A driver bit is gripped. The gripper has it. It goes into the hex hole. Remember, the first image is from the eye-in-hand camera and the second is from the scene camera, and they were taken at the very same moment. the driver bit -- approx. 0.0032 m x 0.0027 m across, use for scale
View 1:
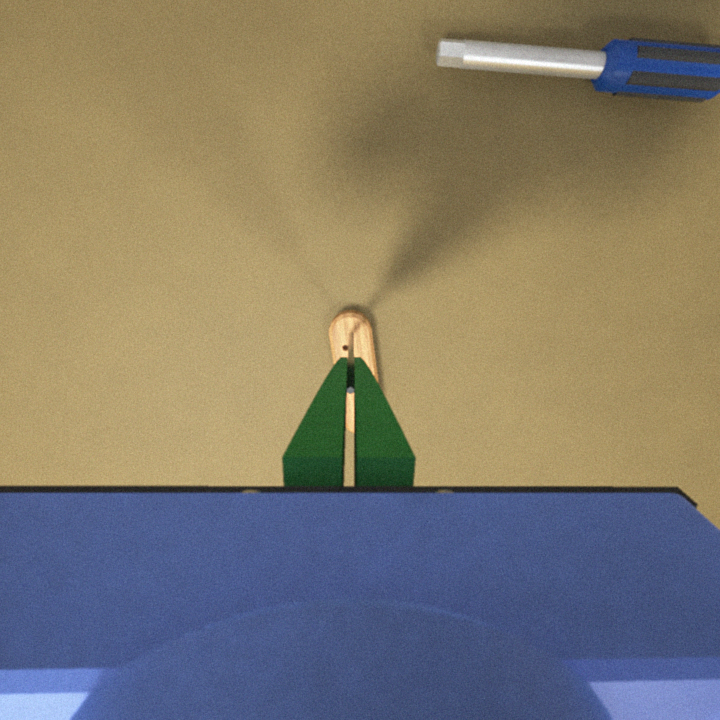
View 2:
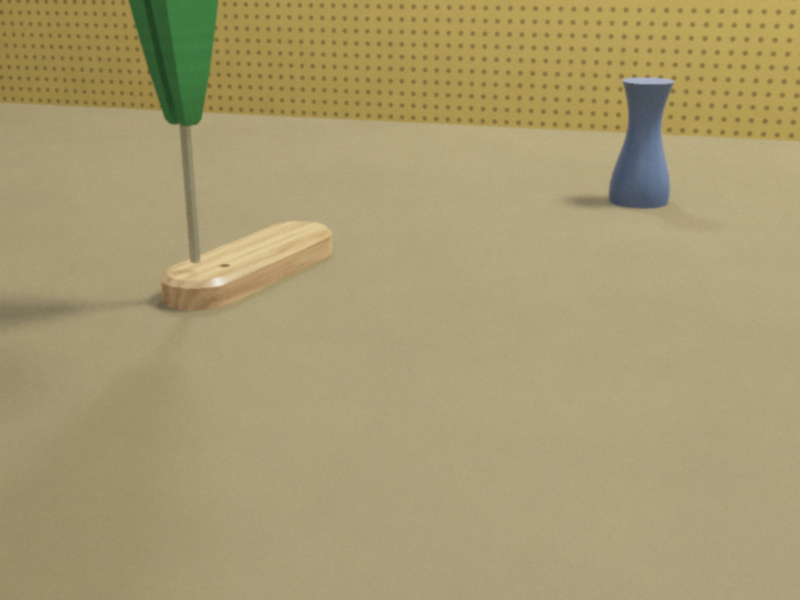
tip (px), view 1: (351, 334)
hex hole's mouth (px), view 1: (345, 347)
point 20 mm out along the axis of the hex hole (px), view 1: (344, 362)
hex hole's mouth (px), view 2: (224, 265)
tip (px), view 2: (195, 262)
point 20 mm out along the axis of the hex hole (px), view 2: (219, 197)
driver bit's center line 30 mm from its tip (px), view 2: (187, 156)
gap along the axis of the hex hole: 2.6 mm
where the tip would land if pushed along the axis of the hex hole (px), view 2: (195, 270)
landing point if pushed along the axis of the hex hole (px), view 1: (351, 333)
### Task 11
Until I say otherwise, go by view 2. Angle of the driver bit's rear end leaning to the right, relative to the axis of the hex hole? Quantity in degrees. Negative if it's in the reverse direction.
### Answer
0
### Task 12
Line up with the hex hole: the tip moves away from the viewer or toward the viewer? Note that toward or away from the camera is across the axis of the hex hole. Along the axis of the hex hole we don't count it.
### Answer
away
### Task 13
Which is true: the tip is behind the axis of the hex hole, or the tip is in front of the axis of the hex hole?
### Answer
in front
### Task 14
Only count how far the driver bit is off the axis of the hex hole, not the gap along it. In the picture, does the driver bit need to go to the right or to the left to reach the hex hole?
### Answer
It needs to go to the right.
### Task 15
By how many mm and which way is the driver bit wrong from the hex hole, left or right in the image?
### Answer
8.0 mm left
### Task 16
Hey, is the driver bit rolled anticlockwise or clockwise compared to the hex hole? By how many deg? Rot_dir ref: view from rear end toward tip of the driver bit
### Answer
Unclear from this view: probably between 41° clockwise and 2° clockwise. A closer look or another angle would help.
